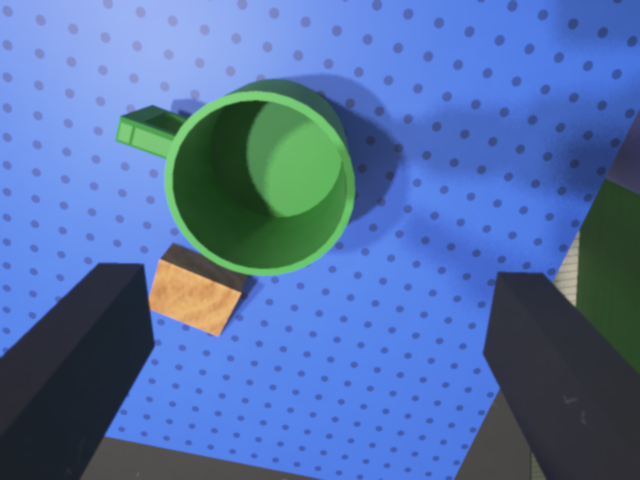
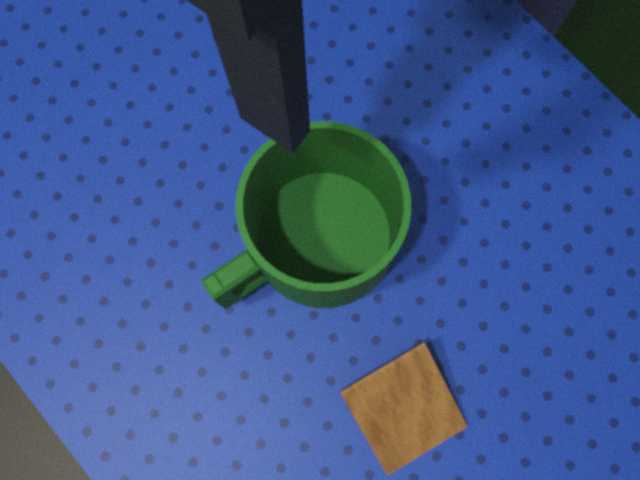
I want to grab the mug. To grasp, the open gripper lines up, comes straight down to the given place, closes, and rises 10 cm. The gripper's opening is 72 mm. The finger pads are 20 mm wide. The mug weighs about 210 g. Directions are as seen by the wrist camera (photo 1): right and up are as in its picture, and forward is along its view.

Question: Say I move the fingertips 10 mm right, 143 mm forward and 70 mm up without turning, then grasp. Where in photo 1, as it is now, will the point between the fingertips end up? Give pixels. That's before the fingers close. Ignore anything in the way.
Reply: (339, 132)

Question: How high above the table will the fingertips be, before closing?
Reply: 33 mm

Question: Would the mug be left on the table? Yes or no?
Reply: No

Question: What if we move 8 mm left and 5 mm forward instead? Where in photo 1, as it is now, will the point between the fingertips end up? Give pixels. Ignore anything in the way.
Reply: (283, 306)

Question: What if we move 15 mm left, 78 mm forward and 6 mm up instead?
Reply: (280, 264)
